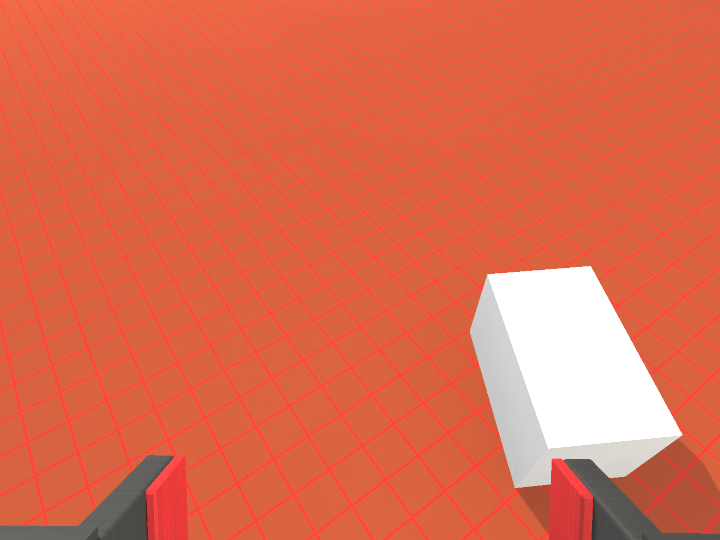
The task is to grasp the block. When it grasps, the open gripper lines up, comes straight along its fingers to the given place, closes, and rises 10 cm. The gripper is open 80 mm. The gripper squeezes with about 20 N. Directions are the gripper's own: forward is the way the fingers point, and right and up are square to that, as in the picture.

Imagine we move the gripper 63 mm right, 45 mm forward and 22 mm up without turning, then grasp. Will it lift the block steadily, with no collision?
Yes.

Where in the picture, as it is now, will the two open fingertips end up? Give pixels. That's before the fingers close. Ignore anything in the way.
[441, 356] and [701, 357]
